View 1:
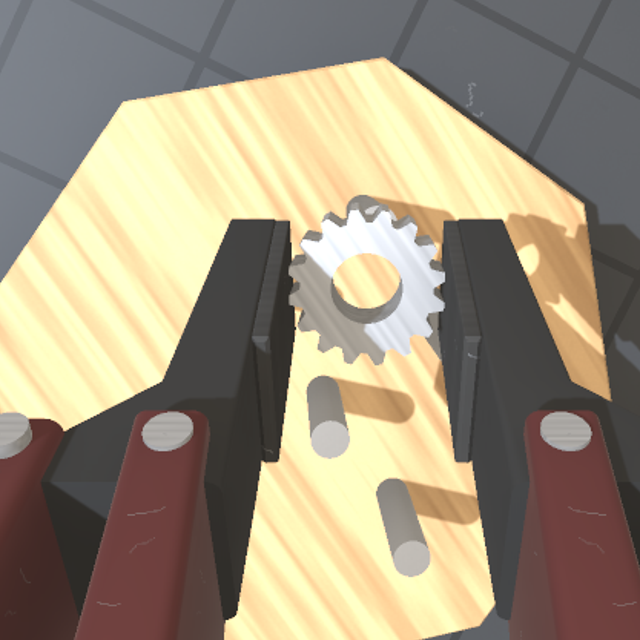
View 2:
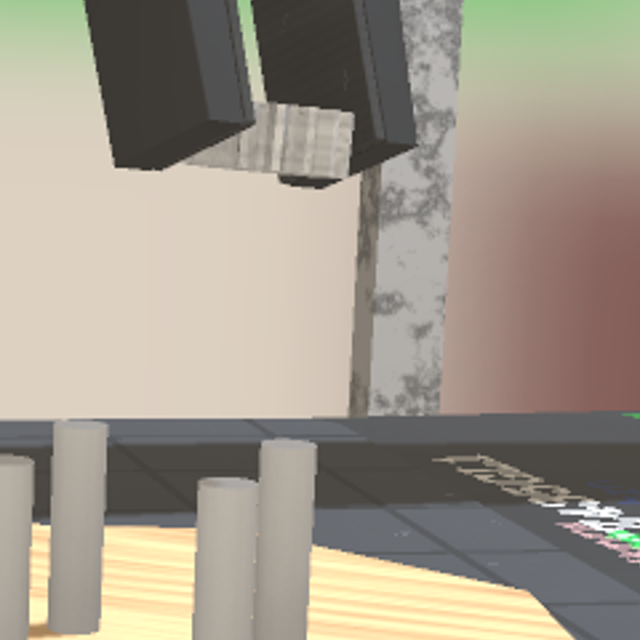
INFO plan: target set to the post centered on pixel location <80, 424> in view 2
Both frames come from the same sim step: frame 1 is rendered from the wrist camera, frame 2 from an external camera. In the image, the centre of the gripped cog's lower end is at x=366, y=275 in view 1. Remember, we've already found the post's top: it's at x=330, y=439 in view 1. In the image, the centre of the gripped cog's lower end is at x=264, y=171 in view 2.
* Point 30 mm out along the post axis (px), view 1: x=340, y=504
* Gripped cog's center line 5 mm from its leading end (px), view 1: x=366, y=282
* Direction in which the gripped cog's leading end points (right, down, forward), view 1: [0.00, -0.15, 0.99]
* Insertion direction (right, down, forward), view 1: [-0.10, -0.12, 0.99]
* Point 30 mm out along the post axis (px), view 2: x=87, y=230
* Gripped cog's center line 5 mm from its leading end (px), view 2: x=268, y=134
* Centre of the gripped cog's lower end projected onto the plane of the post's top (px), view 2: x=250, y=474
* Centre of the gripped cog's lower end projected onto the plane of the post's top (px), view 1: x=345, y=240

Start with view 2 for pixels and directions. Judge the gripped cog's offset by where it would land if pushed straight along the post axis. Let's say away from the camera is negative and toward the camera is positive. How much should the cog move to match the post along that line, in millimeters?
-34.5 mm

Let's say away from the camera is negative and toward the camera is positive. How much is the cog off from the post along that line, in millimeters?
+34.5 mm

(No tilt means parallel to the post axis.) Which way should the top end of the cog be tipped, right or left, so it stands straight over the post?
It should be tipped left.

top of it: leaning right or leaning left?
right

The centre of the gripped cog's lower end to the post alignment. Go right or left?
Left

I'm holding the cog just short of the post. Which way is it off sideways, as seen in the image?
Right.

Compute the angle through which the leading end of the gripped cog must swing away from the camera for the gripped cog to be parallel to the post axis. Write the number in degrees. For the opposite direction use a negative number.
5

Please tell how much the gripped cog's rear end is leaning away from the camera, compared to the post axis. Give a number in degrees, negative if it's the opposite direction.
5

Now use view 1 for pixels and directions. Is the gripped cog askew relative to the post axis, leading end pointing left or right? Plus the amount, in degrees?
6 deg right

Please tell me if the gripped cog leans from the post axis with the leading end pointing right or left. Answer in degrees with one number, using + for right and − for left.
6
